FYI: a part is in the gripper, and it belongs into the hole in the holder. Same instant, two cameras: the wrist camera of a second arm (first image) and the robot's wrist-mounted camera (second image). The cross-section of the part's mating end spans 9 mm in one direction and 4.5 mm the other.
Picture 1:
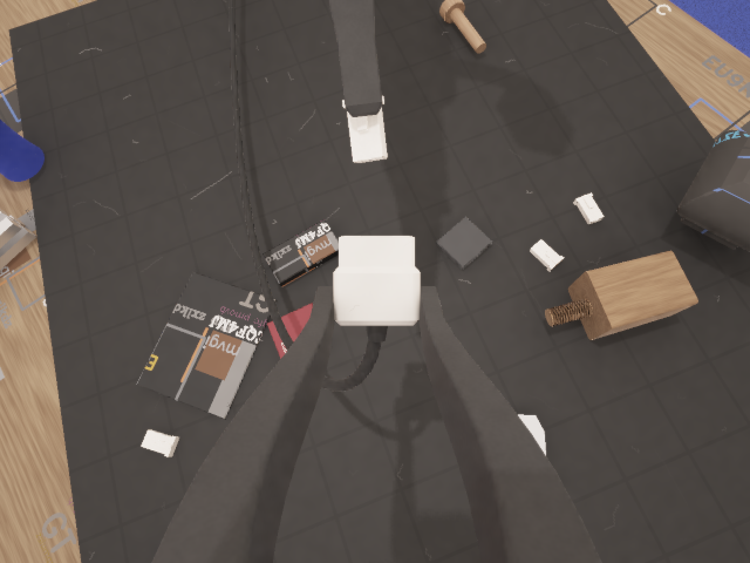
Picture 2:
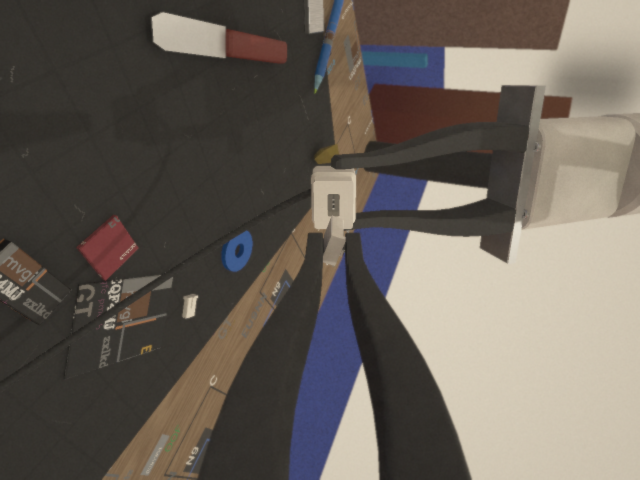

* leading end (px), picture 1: (370, 160)
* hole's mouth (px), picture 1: (376, 236)
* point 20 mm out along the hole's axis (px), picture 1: (376, 165)
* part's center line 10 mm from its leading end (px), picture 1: (366, 124)
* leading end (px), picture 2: (333, 227)
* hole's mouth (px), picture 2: (333, 205)
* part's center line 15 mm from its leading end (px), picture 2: (333, 247)
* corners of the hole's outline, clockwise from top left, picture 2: (327, 194), (339, 194), (339, 216), (327, 216)
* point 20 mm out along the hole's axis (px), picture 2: (333, 221)
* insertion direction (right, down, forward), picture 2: [0.03, -0.35, 0.94]
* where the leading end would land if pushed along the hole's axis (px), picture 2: (333, 209)
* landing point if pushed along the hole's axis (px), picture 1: (370, 236)
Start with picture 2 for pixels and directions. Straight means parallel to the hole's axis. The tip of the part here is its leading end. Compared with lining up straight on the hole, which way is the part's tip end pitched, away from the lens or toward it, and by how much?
Toward the lens, 7°
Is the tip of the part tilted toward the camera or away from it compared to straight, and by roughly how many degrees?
Toward the camera, 7°
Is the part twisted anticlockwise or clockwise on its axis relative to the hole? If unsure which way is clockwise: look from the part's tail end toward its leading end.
clockwise
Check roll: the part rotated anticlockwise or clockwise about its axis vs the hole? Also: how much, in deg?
clockwise, 20°
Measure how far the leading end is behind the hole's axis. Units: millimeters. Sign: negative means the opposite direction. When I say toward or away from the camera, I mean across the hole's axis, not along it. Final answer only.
+1.8
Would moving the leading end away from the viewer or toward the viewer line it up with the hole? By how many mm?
toward, 1.8 mm
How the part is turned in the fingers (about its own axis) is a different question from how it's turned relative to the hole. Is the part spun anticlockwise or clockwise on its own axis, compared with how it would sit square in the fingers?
clockwise
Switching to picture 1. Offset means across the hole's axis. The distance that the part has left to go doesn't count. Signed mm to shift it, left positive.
-1.8 mm
